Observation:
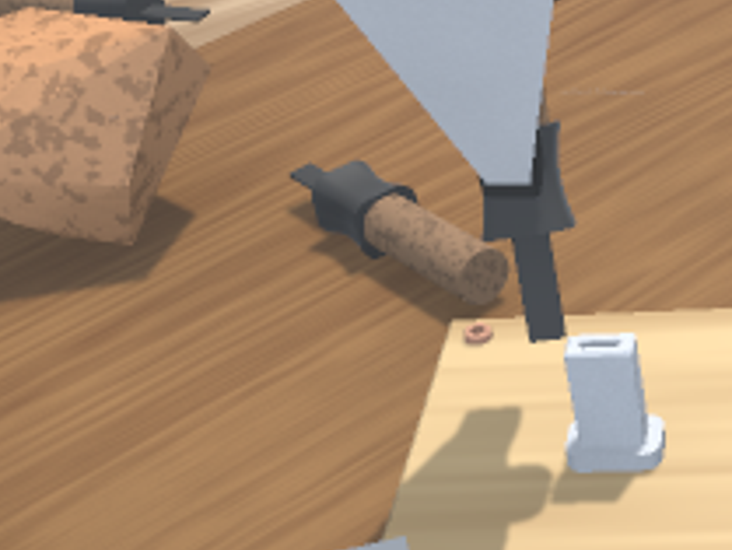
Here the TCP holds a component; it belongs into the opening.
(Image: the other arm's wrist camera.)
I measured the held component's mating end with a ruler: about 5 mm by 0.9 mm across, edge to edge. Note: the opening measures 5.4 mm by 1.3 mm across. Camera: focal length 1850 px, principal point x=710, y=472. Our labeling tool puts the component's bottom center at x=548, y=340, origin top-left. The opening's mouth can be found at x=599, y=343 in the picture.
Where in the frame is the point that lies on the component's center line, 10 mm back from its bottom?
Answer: x=535, y=264
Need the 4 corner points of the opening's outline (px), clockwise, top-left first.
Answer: x=579, y=341, x=620, y=339, x=619, y=345, x=578, y=346
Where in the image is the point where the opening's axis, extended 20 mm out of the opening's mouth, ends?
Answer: x=577, y=210
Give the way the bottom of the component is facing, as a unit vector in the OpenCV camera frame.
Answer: [0.15, 0.96, 0.22]
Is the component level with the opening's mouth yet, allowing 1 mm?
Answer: yes
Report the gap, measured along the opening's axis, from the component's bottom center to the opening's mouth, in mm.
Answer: 0.4
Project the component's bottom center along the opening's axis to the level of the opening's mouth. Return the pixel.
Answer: x=548, y=342
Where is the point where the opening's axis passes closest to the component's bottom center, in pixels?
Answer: x=598, y=340
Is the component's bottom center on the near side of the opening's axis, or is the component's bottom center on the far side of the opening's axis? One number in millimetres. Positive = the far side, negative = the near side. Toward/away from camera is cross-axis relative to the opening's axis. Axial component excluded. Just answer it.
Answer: 2.1
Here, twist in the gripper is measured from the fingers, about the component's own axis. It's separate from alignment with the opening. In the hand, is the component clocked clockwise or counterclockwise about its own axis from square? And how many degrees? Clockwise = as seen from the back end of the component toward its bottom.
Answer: Hard to tell from this view: somewhere between 7 degrees clockwise and 31 degrees counterclockwise. I'd look again from closer, or from another side.
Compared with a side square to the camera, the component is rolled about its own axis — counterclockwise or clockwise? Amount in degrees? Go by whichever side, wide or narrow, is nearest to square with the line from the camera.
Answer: Unclear from this view: probably between 32 degrees clockwise and 6 degrees counterclockwise. I'd look again from closer, or from another side.
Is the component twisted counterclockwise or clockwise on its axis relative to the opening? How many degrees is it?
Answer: Hard to tell from this view: somewhere between 14 degrees clockwise and 24 degrees counterclockwise. A closer look or another angle would help.
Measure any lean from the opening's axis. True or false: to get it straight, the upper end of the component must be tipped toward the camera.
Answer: True
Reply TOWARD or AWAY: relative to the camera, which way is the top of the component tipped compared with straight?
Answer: AWAY
